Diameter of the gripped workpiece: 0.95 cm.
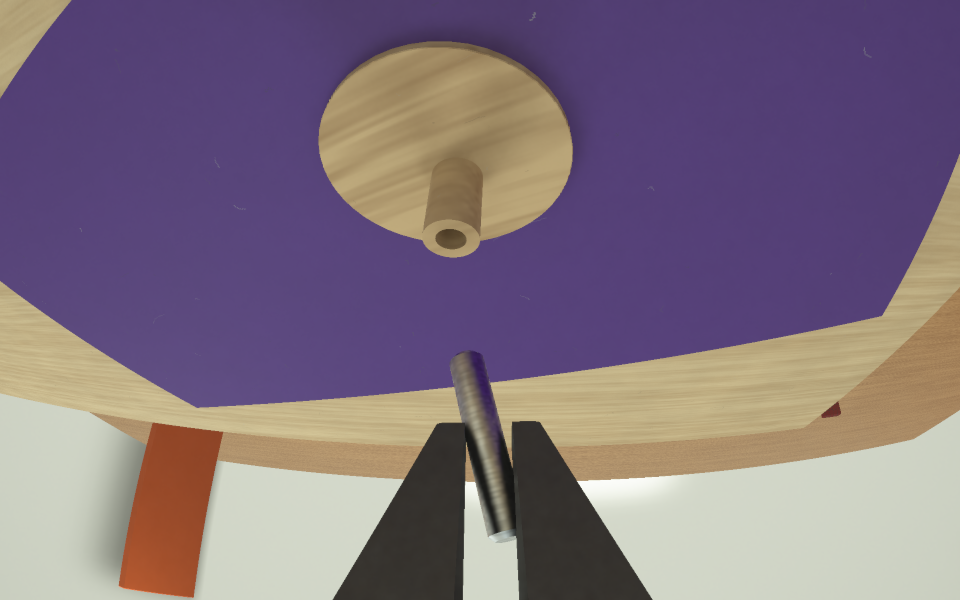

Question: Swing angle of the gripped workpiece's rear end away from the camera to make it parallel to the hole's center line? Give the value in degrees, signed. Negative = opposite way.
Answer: +5

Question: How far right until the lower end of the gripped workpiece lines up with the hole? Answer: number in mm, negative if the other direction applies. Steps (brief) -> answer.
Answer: Leading end at (465,356), hole at (450,239)
Gap along the axis ≈ 39.1 mm
Pushed straight in, it lands at (472,245)
Its miss has a component of 21.9 px right
Scale that way ≈ 3.18 px/mm
Offset = 21.9 / 3.18 = 6.9 mm
So: -6.9

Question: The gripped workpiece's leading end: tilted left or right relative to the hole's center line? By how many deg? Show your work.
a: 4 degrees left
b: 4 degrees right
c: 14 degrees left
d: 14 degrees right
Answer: Leading end at (465,356)
50 mm back along its center line: (509,537)
If it were straight, that would be at (454,543)
The difference has a component of 52.3 px right
At about 4.31 px/mm, that's 52.3 / 4.31 = 12.1 mm
Its rear end leans asin(12.1 / 50) = 14° that way, so its leading end points left
So: c

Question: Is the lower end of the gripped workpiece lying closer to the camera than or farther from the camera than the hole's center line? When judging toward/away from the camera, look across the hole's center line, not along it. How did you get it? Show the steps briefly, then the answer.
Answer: Leading end at (465,356), hole at (450,239)
Gap along the axis ≈ 39.1 mm
Pushed straight in, it lands at (472,245)
Its miss has a component of 4.8 px farther from the camera
Scale that way ≈ 2.04 px/mm
Offset = 4.8 / 2.04 = 2.4 mm
So: farther
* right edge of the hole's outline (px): (466,240)
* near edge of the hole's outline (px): (451,228)
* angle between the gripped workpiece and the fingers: 28 degrees
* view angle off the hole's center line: 50 degrees
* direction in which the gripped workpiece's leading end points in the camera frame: [-0.21, -0.77, 0.60]
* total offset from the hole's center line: 7.3 mm
